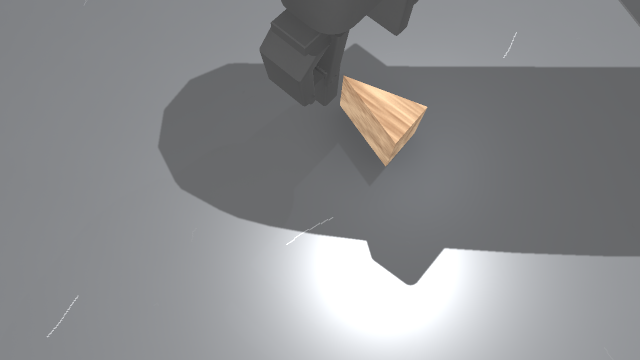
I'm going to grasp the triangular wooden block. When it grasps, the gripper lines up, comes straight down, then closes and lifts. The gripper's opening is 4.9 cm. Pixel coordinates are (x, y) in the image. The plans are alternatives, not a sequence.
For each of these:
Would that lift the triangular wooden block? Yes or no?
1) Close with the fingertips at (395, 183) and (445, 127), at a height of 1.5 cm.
No
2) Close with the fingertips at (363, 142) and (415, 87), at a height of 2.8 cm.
Yes
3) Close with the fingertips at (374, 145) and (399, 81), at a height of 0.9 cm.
No
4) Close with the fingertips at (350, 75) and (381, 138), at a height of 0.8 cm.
No
